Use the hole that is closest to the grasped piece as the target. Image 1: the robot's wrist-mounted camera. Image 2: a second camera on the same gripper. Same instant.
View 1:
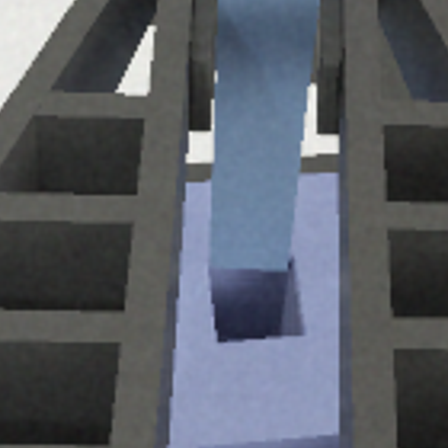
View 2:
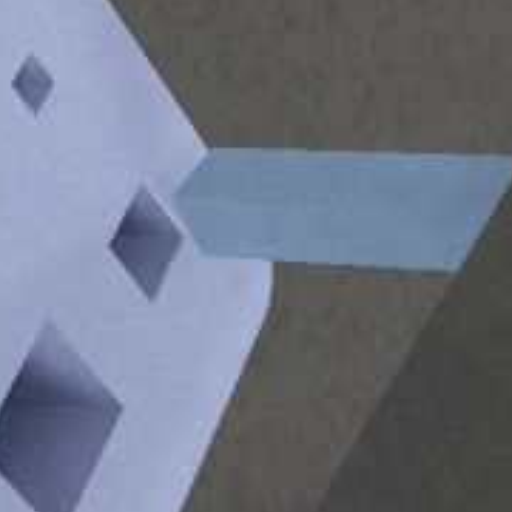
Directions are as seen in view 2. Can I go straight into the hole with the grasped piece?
No. Tilt the grasped piece's rear end 3° up in the image and 7° away from the camera, pivoting on its tip. Roll it 9° counterclockwise, as seen from its rear end. Shift the grasped piece 0.35 cm down in the image and 0.27 cm towards the camera. Then guide it straight in.
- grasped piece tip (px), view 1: [249, 233]
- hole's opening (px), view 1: [255, 298]
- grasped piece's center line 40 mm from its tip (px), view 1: [265, 27]
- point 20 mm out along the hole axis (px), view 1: [271, 185]
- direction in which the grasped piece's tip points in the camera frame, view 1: [-0.08, 0.51, 0.86]
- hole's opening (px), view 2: [148, 240]
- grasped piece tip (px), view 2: [204, 201]
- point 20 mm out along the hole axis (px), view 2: [340, 236]
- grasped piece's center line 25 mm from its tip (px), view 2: [429, 211]
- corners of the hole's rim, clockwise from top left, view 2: [145, 179], [184, 234], [152, 300], [110, 246]
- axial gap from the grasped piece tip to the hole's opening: 0.43 cm
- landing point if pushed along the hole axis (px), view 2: [165, 202]
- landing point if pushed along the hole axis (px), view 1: [246, 257]
